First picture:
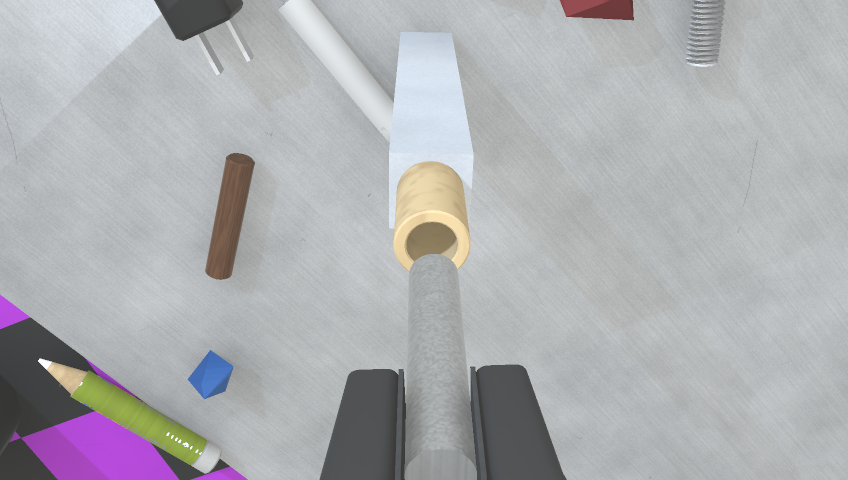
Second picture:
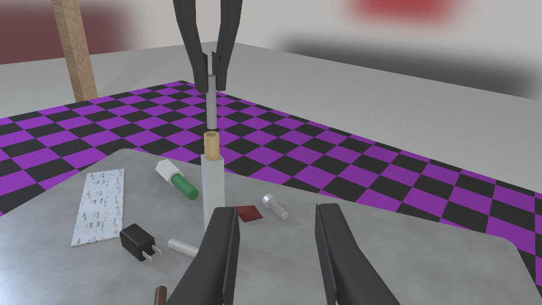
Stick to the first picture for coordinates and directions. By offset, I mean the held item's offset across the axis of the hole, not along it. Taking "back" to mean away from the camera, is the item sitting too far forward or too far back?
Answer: too far back
